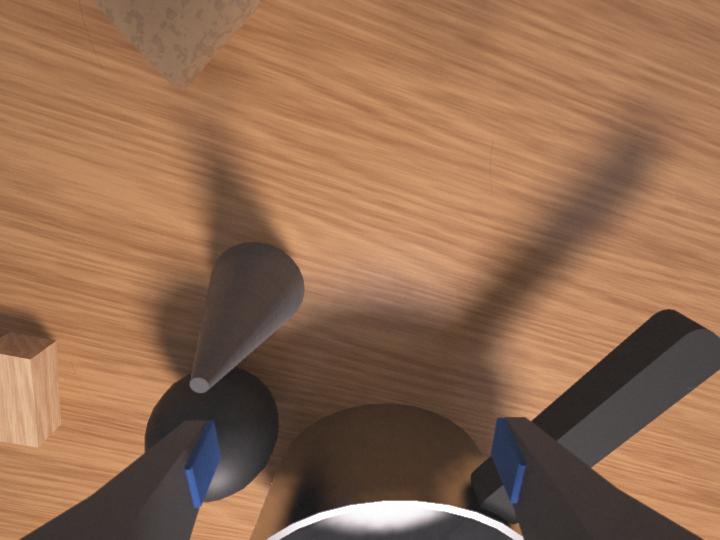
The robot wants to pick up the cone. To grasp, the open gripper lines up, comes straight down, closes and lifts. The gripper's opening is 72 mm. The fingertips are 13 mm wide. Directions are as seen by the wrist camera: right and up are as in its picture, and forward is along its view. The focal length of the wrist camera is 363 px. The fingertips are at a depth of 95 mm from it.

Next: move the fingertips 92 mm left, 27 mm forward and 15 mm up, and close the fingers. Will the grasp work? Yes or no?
No
